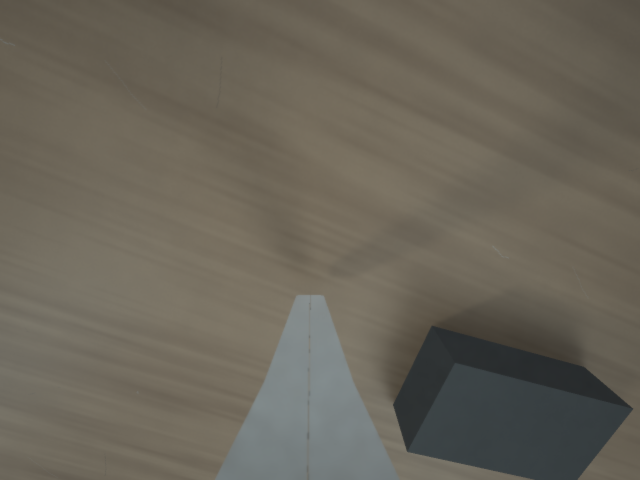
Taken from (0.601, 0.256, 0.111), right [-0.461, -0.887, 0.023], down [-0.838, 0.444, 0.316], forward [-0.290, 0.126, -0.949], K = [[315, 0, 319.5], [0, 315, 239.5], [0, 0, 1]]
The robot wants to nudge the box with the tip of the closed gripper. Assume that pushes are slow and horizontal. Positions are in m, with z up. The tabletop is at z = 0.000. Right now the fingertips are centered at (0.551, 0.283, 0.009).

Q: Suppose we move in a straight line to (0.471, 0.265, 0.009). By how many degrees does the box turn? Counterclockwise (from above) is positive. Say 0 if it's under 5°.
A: 24

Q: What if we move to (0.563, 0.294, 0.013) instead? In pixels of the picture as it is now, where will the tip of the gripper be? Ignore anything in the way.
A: (266, 290)

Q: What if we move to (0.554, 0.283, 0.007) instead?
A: (305, 289)

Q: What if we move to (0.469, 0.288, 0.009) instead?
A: (386, 448)

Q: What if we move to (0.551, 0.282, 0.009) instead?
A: (311, 297)
